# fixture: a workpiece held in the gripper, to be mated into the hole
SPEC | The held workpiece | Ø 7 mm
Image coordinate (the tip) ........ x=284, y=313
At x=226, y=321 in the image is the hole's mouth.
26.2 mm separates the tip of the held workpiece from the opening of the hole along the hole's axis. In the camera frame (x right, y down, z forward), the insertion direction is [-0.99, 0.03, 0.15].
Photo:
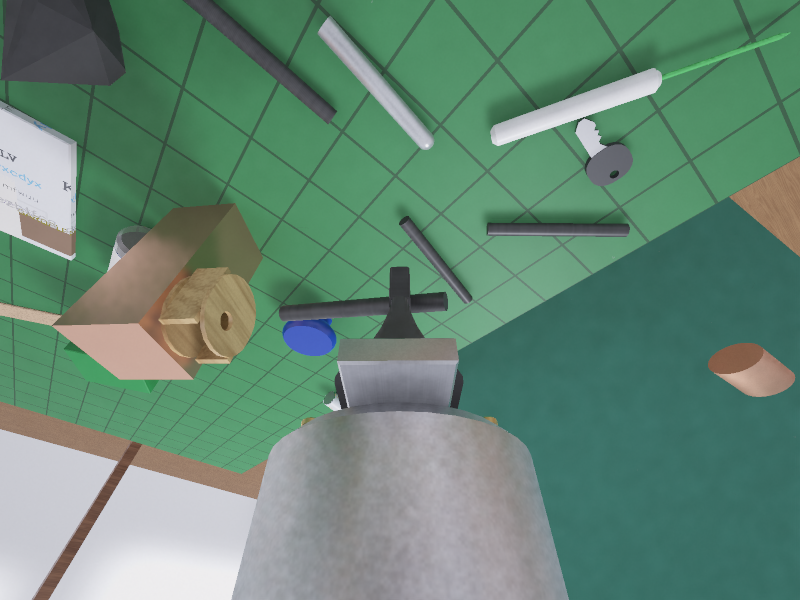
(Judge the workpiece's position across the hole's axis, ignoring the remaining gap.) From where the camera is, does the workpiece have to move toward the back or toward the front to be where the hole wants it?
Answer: front

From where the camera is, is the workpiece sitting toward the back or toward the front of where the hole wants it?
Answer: back

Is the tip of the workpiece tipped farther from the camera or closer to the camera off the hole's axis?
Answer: farther

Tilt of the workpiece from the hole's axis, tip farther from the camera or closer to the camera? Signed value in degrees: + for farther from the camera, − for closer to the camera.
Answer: 13.0
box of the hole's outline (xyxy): [220, 311, 232, 330]
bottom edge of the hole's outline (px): x=226, y=330
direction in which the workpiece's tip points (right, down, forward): [-0.93, 0.07, 0.36]
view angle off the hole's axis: 55.0°
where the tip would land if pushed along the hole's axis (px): x=229, y=315
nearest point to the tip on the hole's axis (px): x=282, y=319
